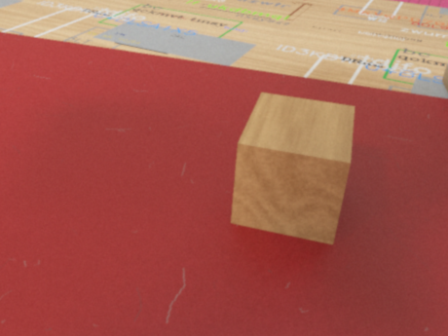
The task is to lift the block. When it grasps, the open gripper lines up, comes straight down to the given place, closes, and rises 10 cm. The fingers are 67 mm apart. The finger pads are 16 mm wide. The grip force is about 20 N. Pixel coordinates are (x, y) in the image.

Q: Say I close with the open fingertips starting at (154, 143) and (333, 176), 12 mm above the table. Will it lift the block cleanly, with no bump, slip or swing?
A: No
